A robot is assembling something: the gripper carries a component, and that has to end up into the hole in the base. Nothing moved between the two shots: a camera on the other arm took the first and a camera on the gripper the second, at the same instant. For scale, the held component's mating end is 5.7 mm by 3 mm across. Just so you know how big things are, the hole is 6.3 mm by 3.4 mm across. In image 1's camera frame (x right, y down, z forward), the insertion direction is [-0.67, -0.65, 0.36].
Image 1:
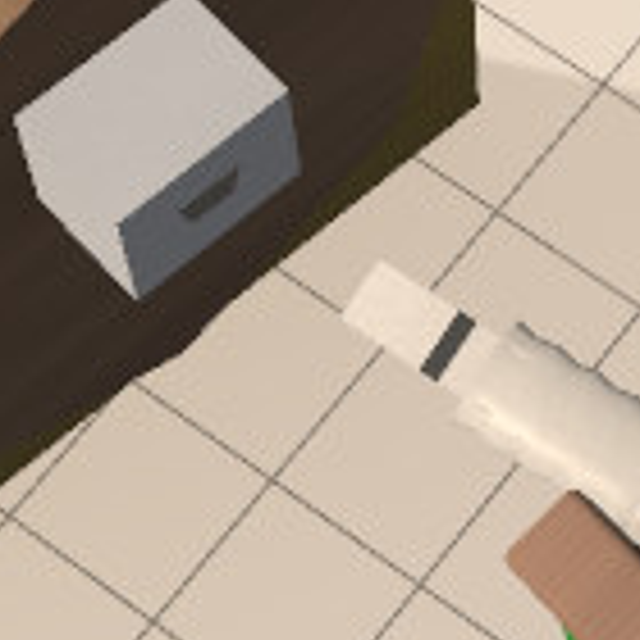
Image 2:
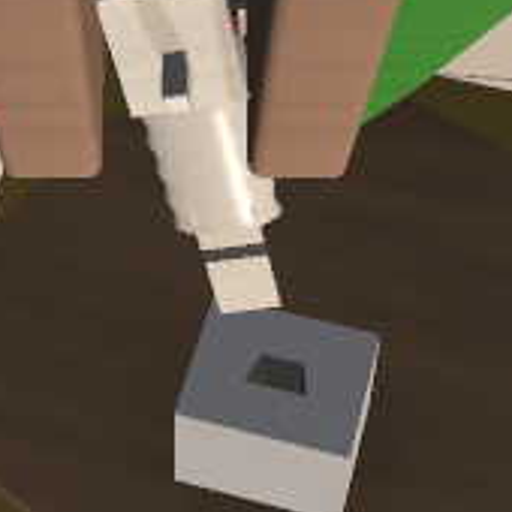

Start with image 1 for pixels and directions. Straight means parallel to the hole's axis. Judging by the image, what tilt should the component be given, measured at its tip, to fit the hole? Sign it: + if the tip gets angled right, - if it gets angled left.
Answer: 12°
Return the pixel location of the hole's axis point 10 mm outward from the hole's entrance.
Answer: (290, 278)
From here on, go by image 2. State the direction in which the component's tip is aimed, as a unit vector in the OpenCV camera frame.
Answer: [0.20, 0.69, 0.69]
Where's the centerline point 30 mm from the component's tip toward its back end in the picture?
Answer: (187, 77)
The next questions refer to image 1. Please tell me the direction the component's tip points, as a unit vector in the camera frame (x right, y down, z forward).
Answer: [-0.80, -0.50, 0.32]
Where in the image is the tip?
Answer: (364, 292)
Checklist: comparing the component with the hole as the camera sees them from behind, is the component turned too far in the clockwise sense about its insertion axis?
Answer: No
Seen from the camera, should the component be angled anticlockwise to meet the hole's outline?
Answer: No
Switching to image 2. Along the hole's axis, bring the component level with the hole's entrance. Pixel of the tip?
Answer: (245, 390)
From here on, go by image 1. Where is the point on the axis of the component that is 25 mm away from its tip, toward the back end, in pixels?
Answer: (620, 459)
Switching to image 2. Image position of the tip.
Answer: (250, 297)
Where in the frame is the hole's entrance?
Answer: (279, 373)
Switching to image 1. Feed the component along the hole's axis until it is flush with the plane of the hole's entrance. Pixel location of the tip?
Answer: (234, 161)
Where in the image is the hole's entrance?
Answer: (211, 197)
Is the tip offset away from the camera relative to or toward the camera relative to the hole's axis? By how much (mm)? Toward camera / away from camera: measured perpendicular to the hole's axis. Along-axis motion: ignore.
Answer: toward, 2 mm
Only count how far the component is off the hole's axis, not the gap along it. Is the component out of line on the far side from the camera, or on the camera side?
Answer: On the camera side, 2 mm.
